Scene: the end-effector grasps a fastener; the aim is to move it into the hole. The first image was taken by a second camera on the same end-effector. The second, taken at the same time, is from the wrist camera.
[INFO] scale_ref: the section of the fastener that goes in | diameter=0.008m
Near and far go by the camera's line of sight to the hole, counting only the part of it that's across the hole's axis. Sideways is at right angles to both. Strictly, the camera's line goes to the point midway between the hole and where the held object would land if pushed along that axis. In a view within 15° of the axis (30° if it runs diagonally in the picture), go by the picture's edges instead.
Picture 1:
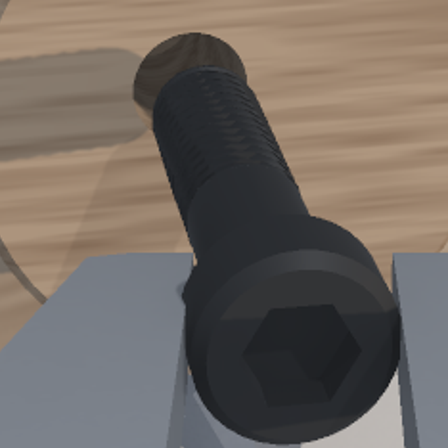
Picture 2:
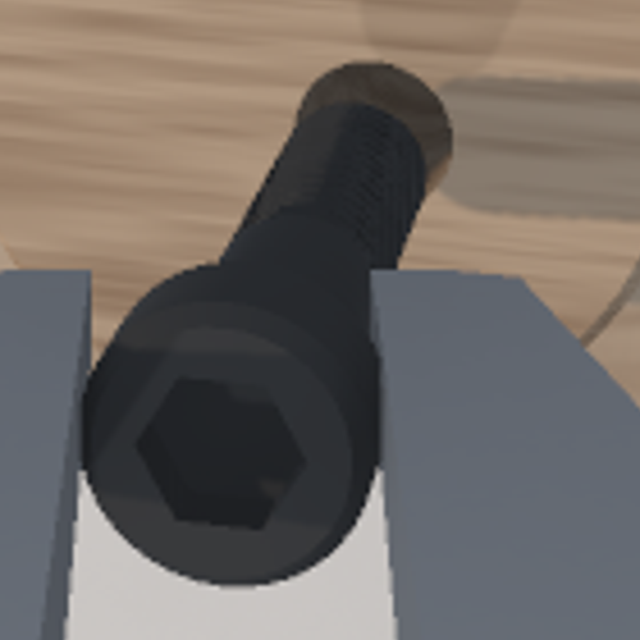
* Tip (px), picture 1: (203,113)
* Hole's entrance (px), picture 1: (190,88)
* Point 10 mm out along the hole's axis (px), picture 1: (217,135)
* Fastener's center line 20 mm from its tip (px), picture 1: (253,236)
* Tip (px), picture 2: (354,171)
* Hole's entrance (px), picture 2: (373,137)
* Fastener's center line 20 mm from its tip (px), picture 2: (286,314)
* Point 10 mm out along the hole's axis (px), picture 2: (335,208)
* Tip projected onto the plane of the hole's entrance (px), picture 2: (373,135)
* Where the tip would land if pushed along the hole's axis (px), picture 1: (190,89)
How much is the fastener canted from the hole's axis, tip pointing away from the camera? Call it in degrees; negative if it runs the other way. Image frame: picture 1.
-1
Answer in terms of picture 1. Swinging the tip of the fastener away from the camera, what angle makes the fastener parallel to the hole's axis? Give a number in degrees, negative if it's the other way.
1
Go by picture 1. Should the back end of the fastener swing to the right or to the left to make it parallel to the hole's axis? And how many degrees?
3 degrees right
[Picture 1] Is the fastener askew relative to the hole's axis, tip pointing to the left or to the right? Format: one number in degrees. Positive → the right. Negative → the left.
3
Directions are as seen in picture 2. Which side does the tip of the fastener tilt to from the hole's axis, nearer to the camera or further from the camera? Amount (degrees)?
4 degrees further
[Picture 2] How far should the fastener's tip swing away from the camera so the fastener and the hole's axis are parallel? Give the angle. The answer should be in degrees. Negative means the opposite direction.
-4
